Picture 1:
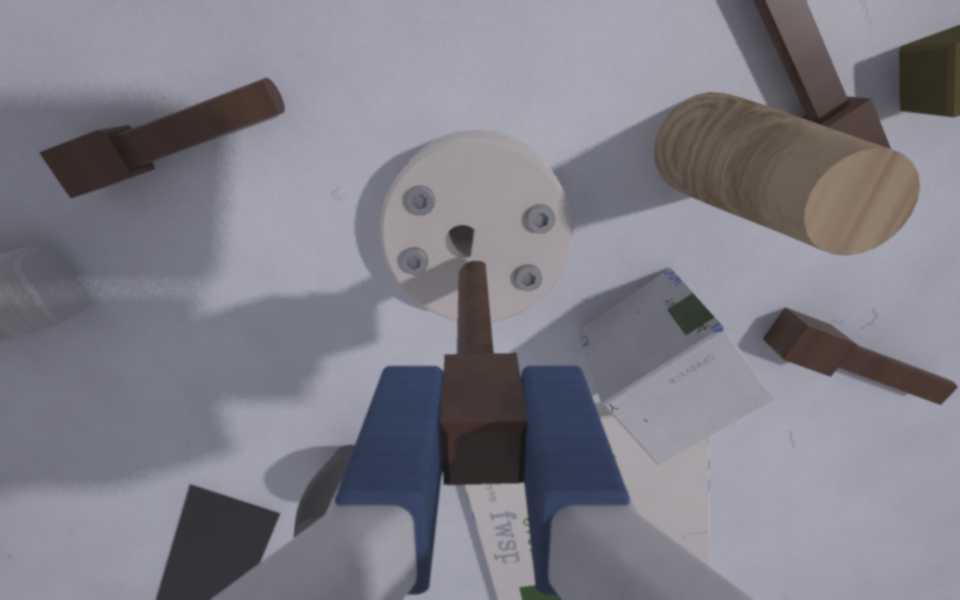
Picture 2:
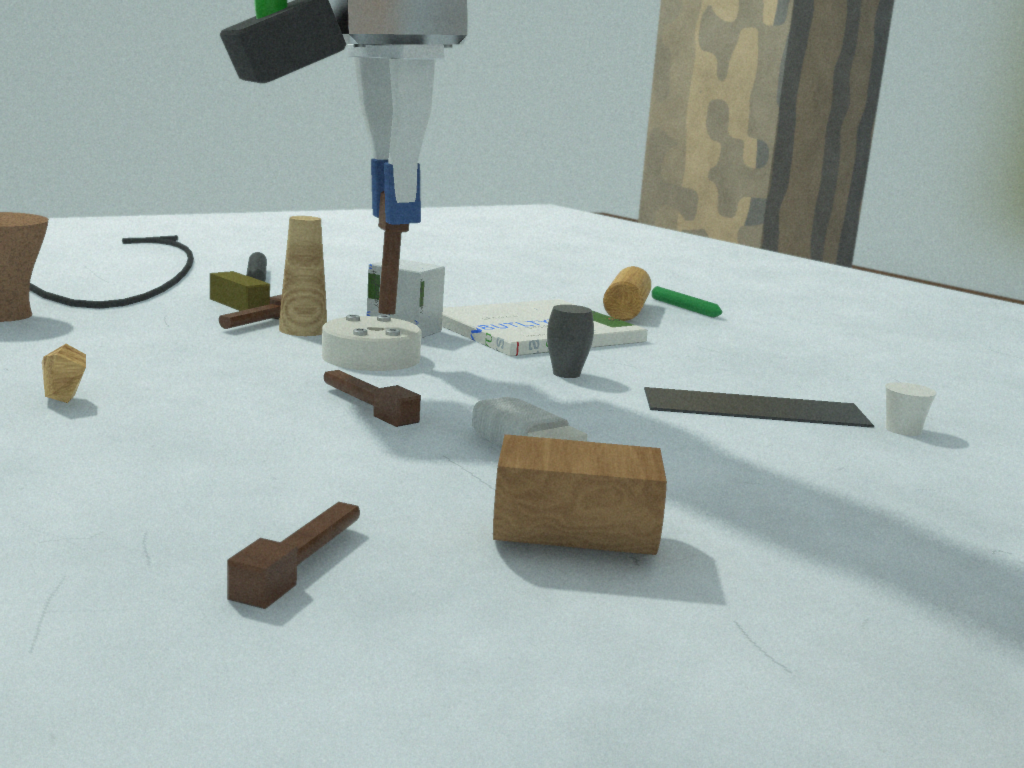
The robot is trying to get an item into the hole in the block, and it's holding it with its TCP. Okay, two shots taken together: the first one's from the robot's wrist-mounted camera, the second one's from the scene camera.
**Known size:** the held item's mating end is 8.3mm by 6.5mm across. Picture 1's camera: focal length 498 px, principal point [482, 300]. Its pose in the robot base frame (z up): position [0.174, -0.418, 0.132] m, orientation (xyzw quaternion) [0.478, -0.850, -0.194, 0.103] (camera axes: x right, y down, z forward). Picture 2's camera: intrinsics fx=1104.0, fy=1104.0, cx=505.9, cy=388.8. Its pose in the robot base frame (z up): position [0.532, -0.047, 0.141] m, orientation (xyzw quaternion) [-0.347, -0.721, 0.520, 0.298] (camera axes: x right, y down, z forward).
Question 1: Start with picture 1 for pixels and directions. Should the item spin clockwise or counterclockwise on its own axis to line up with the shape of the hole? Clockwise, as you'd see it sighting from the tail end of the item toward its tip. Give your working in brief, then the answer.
Across its tip, its midline runs from [462, 276] to [489, 276]
Matched to the hole, that would run from [462, 274] to [489, 278]
So it's rolled about 9° counterclockwise
Final answer: clockwise
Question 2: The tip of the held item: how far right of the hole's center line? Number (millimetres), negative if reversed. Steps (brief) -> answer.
Tip at [475, 276], hole at [462, 242]
Gap along the axis ≈ 6.8 mm
Pushed straight in, it lands at [476, 265]
Its miss has a component of 16.2 px right
Scale that way ≈ 4.04 px/mm
Offset = 16.2 / 4.04 = 4.0 mm
Final answer: 4.0
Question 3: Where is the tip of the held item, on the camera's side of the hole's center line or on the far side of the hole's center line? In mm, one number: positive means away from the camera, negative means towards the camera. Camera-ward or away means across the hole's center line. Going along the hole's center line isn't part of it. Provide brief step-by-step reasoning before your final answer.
Picture 1: tip at [475, 276], hole at [462, 242]
Picture 2: tip at [386, 312], hole at [375, 328]
Let g be the gap along the axis, d the offset away from picture 1's camera, and s the offset to the right in picture 1
s ≈ 4.0 mm
In picture 1 it looks 7.5 mm out along the axis: 0.33 g + 0.94 d - 0.05 s = 7.5
In picture 2 it looks 7.8 mm out along the axis: 0.97 g + 0.05 d + 0.23 s = 7.8
Solving: g = 6.8 mm, d = 5.8 mm
Final answer: 5.8
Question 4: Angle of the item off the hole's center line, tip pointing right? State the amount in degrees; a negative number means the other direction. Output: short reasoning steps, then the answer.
Tip at [475, 276]
50 mm back along its center line: [482, 421]
If it were straight, that would be at [468, 407]
The difference has a component of 15.6 px right
At about 6.73 px/mm, that's 15.6 / 6.73 = 2.3 mm
Its tail end leans asin(2.3 / 50) = 3° that way, so its tip points left
Final answer: -3
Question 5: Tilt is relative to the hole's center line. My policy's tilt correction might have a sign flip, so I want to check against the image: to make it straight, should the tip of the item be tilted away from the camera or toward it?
The tip should be tilted away from the camera.
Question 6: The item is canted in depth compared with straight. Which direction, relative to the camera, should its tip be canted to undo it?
Away from the camera
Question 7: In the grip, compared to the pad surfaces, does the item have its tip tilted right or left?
left
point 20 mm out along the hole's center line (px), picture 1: [458, 273]
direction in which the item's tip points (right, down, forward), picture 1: [-0.03, -0.47, 0.88]
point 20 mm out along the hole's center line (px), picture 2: [377, 287]
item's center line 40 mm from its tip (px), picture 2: [393, 230]
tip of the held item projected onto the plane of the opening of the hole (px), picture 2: [386, 326]
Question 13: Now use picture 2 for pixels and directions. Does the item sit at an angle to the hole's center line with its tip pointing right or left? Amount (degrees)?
left, 2 degrees
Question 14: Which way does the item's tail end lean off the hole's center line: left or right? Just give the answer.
right
